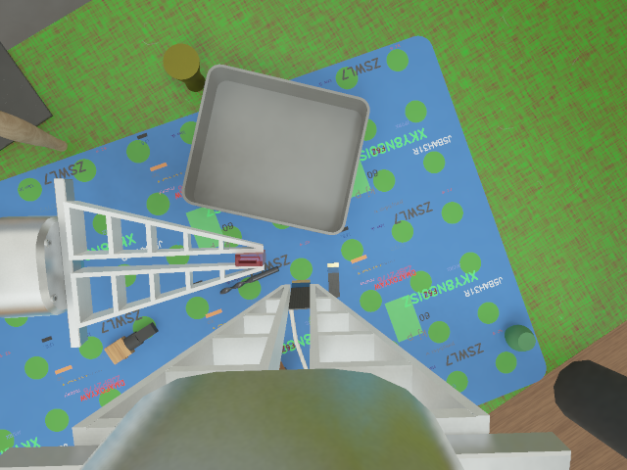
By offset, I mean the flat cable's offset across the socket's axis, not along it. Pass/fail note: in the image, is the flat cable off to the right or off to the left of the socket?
Off to the right

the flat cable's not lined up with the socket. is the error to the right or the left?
to the right

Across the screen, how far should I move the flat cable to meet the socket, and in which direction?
37 mm to the left

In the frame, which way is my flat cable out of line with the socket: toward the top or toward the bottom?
bottom

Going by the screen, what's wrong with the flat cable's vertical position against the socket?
It's low

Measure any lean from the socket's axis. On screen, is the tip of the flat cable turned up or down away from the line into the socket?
up
